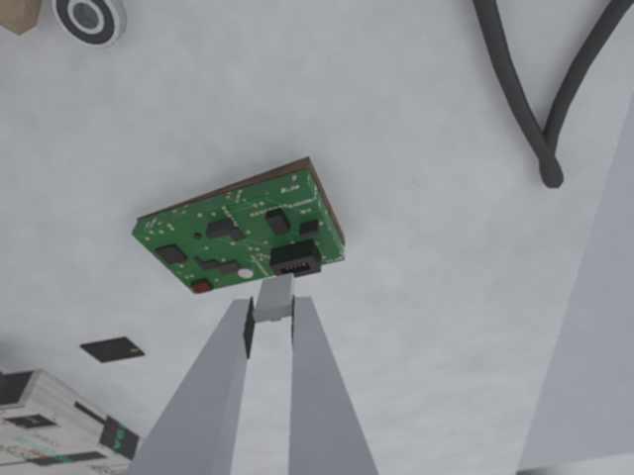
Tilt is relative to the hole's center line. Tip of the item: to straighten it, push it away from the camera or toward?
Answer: Toward
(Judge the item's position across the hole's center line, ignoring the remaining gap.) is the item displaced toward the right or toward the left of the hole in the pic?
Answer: toward the left
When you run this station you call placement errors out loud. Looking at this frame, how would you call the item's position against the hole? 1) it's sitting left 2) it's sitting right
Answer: 1
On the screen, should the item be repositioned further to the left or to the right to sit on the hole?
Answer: It should be repositioned further to the right.
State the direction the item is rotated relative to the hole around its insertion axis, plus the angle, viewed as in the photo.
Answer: clockwise, 6°
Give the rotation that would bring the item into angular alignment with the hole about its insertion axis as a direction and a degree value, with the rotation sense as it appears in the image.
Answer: anticlockwise 6 deg
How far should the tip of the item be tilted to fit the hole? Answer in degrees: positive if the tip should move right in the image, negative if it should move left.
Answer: -2°
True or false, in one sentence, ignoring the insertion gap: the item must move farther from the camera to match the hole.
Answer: True, it must move farther from the camera.
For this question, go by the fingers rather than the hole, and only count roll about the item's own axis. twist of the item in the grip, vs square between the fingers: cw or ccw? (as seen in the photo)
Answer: ccw
